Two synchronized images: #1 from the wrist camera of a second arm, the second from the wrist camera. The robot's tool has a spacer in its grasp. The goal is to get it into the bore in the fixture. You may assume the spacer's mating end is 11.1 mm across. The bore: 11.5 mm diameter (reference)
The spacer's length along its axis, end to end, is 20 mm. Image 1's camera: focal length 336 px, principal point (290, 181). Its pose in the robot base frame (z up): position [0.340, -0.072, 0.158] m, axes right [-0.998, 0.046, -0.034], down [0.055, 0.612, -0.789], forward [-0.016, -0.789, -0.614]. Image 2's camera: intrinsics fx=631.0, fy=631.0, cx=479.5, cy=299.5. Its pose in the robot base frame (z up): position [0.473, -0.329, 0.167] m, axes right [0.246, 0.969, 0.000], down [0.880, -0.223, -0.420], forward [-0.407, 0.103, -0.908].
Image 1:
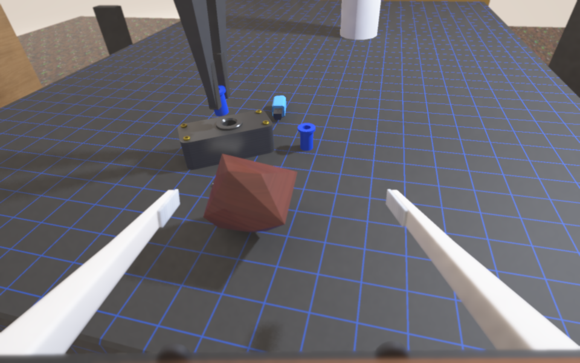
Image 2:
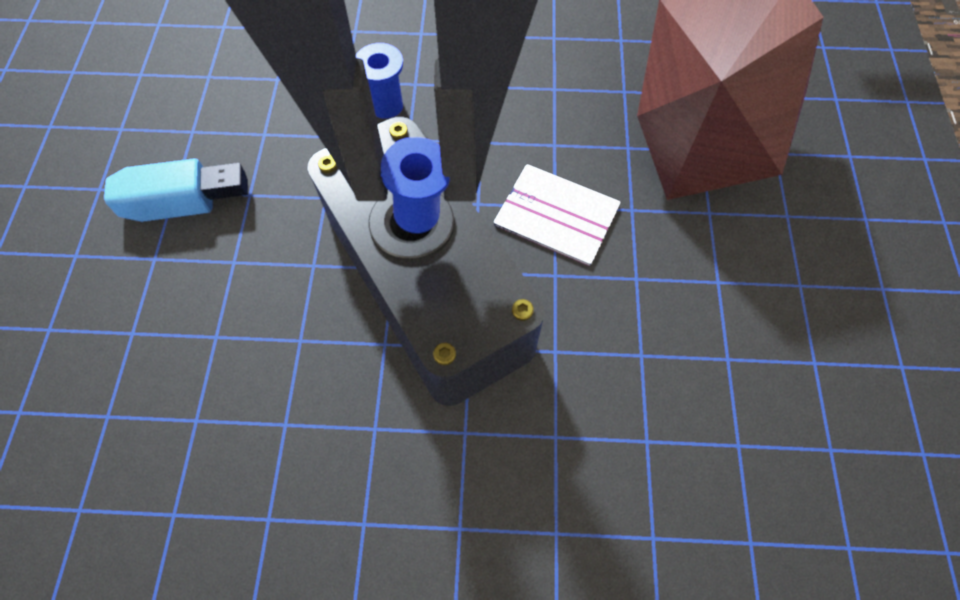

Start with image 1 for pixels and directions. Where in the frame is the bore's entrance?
(229, 121)

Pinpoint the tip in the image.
(221, 112)

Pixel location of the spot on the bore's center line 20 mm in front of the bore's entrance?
(225, 99)

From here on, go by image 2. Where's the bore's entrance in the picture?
(411, 219)

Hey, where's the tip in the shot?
(416, 212)

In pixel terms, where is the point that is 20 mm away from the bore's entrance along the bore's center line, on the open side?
(402, 173)

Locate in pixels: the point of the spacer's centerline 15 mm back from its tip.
(416, 179)

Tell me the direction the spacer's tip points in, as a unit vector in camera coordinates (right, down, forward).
[-0.09, 0.36, 0.93]

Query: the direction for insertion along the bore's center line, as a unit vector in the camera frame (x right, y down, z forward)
[0.00, 0.42, 0.91]

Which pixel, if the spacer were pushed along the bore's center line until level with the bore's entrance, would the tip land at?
(420, 232)

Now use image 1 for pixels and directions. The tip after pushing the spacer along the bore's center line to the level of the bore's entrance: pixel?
(223, 123)

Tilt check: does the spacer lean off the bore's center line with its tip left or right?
right

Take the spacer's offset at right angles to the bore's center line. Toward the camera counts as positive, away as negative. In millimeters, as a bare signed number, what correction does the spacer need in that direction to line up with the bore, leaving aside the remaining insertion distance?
-0.7

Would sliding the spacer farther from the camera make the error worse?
No

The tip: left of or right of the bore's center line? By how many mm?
left, 4.5 mm

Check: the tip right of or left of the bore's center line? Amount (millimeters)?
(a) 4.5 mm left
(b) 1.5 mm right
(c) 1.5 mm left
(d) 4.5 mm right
a

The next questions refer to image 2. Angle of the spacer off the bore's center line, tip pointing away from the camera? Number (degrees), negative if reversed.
5

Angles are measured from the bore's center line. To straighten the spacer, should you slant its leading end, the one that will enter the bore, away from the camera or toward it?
toward
